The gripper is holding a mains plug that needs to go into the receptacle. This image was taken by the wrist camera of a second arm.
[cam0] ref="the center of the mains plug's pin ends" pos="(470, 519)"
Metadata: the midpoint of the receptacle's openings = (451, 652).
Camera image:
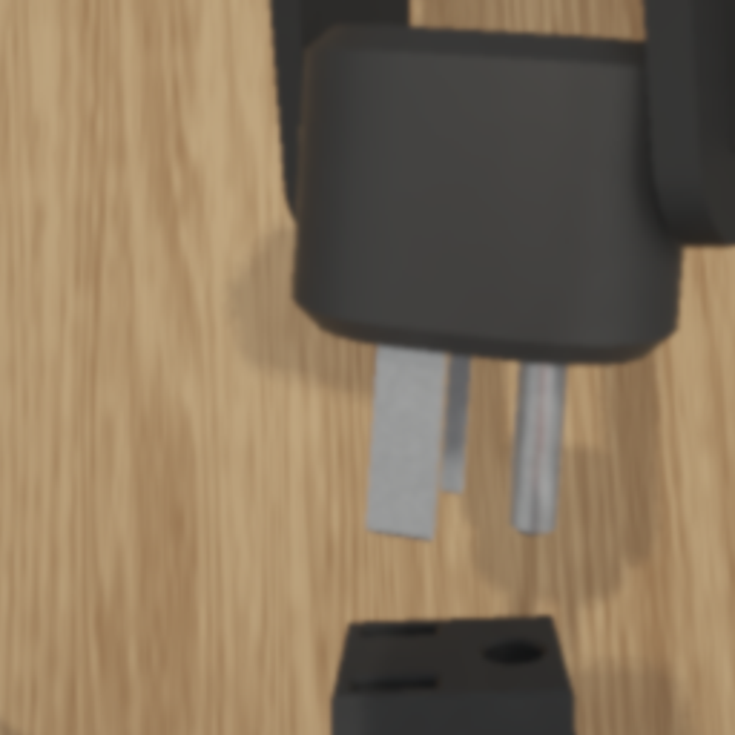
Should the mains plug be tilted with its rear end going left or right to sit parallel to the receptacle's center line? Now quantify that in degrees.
left, 5 degrees
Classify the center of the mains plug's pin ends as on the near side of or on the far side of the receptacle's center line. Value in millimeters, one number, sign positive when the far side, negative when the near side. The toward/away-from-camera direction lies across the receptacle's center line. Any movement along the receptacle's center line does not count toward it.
-1.0
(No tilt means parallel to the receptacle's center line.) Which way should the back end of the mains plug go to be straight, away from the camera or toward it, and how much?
Away from the camera, 6 degrees.
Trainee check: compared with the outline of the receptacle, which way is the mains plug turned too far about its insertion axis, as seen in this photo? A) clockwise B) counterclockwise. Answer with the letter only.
A
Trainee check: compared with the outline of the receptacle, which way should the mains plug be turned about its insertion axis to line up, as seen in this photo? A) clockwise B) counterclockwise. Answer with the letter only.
B
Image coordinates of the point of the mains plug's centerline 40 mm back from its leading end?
(499, 98)
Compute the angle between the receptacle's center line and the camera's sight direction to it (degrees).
69 degrees
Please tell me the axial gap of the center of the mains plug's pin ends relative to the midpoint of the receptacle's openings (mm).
12.8 mm
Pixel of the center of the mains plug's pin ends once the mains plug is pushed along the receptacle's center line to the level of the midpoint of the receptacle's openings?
(474, 655)
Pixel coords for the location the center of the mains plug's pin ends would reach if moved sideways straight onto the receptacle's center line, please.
(447, 517)
